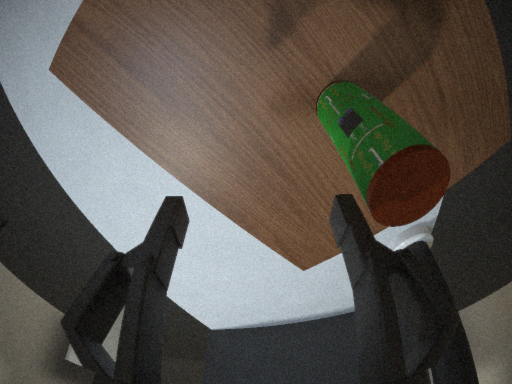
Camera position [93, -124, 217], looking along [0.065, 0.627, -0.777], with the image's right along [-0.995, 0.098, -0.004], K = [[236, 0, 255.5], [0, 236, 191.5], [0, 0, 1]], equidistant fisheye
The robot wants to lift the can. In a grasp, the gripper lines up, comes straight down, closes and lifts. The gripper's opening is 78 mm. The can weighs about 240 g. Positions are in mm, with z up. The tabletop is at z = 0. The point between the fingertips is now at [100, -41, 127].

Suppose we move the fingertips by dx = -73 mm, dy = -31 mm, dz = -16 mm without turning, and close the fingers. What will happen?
It slips out as the fingers close.

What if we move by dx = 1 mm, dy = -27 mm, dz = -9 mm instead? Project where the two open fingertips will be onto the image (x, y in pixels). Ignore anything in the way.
[173, 157] and [329, 154]

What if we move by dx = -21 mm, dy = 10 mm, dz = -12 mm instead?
[230, 205] and [357, 203]

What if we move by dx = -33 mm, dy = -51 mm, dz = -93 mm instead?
[243, 69] and [343, 73]

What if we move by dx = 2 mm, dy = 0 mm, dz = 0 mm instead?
[182, 209] and [327, 207]

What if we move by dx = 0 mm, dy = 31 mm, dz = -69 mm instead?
[215, 179] and [308, 178]

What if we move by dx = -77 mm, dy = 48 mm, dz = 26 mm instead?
[329, 287] and [430, 272]

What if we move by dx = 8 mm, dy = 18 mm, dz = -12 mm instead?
[187, 217] and [311, 216]

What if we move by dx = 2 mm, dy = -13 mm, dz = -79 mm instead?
[204, 126] and [305, 125]
